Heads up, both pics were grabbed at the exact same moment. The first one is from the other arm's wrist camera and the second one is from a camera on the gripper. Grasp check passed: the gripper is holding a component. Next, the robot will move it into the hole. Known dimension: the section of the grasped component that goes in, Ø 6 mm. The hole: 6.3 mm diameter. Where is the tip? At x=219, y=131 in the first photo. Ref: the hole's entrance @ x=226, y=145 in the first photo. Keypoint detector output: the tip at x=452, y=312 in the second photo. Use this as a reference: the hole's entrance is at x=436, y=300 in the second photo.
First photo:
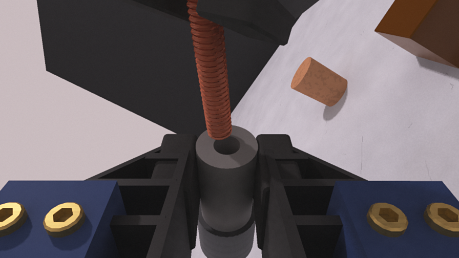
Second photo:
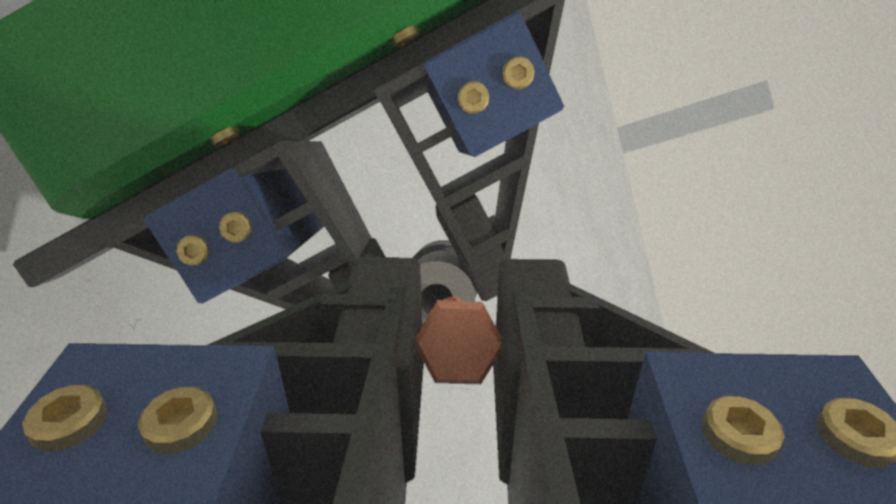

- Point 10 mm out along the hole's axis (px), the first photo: x=226, y=111
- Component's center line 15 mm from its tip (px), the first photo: x=213, y=79
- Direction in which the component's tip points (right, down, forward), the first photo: [0.06, 0.70, 0.71]
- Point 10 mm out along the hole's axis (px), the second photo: x=434, y=309
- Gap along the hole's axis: 1.2 mm
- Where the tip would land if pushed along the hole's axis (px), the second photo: x=452, y=311
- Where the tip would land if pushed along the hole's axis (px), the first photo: x=219, y=135
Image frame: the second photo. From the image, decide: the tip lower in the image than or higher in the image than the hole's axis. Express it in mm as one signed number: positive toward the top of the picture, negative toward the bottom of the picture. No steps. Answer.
-2.1
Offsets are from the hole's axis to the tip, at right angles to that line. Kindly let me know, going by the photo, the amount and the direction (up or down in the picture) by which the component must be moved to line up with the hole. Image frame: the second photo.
Up, 2.1 mm
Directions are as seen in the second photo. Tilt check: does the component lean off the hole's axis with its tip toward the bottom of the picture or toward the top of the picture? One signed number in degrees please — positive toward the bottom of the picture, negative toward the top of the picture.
5
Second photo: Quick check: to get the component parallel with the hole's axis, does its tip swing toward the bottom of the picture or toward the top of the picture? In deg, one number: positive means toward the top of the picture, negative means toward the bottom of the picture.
5
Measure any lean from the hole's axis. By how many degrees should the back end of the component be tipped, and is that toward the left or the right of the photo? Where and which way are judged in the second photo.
2°, toward the left.
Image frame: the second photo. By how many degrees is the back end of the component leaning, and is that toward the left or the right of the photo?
2°, toward the right.
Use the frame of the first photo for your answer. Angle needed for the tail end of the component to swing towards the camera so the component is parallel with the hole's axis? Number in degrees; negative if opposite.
-4
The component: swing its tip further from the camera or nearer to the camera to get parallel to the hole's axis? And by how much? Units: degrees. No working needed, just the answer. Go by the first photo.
4° nearer
